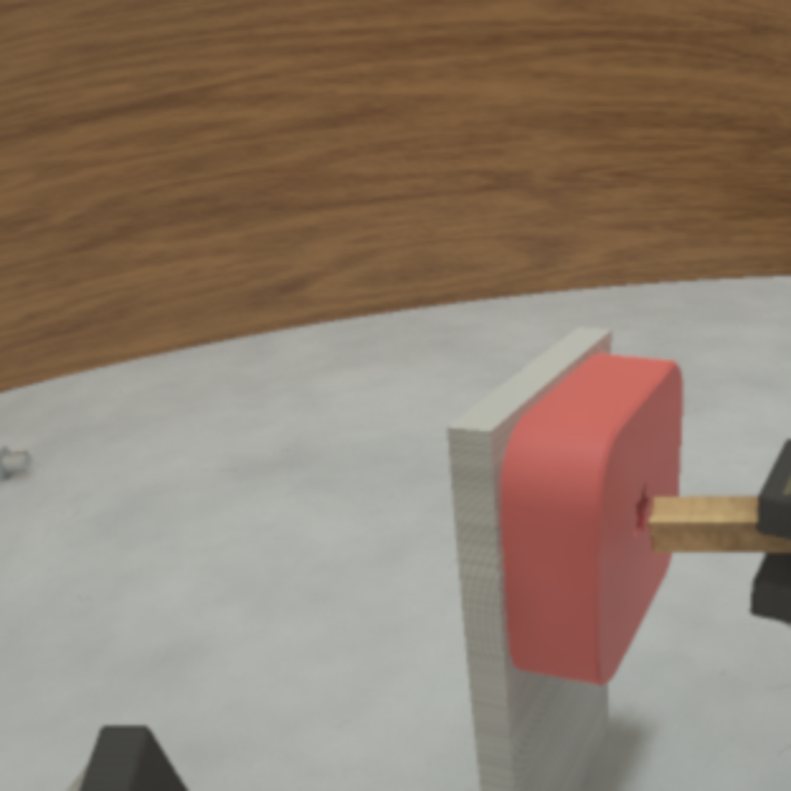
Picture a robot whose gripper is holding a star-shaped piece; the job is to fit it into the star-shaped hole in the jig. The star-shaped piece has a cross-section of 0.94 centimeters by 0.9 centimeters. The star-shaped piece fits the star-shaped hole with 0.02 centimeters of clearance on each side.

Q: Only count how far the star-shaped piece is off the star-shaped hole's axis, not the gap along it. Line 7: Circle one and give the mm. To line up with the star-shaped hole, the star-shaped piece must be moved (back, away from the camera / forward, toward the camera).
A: Back, away from the camera, 4 mm
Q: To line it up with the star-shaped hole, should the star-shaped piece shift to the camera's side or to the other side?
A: the other side
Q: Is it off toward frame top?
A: No
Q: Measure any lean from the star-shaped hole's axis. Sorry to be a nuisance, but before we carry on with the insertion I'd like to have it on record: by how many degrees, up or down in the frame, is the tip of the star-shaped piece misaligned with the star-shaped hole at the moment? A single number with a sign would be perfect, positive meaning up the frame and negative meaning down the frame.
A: -9°
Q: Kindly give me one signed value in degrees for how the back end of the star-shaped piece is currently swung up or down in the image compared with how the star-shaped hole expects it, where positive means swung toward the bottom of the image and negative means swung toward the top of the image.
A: -9°
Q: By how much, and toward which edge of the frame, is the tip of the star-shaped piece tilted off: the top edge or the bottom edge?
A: 9° toward the bottom edge
